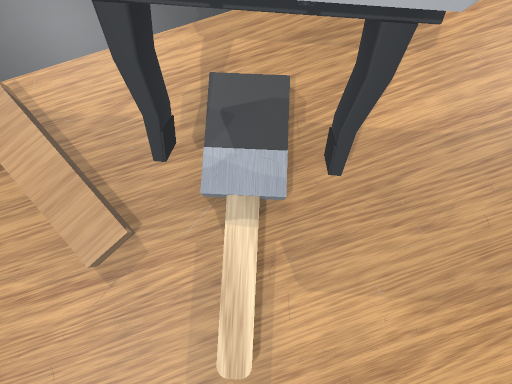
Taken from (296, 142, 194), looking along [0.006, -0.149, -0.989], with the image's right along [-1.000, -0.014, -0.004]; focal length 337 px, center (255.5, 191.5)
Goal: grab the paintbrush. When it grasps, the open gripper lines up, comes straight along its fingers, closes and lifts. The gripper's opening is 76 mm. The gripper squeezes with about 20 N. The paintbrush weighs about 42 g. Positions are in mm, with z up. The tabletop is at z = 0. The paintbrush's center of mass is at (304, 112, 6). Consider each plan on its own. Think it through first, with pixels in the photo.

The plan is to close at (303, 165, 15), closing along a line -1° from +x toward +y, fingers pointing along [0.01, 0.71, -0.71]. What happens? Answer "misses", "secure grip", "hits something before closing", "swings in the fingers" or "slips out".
Open fingertips: (168, 286) and (316, 290)
Their height above the table: 15 mm
Way in: clear.
The fingers overlap it by 6 mm from their tips.
Width at the pads: 17 mm
Once gripped, the pads press on it head-on.
Weight: about 42 g
Center of mass: (244, 189)
The pads can hold that.
Answer: secure grip

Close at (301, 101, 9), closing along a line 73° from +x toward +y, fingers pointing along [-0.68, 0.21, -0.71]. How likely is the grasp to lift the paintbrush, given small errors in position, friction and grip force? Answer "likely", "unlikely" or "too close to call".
Open fingertips: (227, 234) and (269, 107)
Their height above the table: 9 mm
Way in: a finger hits the paintbrush at (245, 95).
Answer: unlikely

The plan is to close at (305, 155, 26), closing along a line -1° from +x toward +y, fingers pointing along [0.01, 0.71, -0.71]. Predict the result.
Open fingertips: (160, 267) and (316, 271)
Their height above the table: 26 mm
Way in: clear.
Between the pads: nothing. They close 11 mm to the side of it.
Answer: The fingers miss it, and close on air.

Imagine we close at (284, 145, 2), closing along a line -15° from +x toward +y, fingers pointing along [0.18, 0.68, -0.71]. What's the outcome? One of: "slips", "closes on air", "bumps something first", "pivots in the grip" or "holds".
Open fingertips: (213, 230) and (344, 267)
Their height above the table: 2 mm
Way in: a finger hits the paintbrush at (220, 187).
Answer: bumps something first

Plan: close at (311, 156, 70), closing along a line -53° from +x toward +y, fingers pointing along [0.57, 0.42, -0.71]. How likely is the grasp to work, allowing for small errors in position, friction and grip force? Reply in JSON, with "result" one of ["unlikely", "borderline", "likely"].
Open fingertips: (156, 195) and (278, 372)
Their height above the table: 70 mm
Way in: clear.
Between the pads: nothing. They close 71 mm to the side of it.
Answer: {"result": "unlikely"}

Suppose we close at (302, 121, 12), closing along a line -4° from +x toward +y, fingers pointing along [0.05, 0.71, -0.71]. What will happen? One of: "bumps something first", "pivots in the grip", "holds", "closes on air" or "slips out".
Open fingertips: (176, 198) and (316, 210)
Their height above the table: 12 mm
Way in: clear.
The fingers overlap it by 10 mm from their tips.
Width at the pads: 46 mm
Once gripped, the pads press on it head-on.
Weight: about 42 g
Center of mass: (244, 189)
The pads can hold that.
Answer: holds
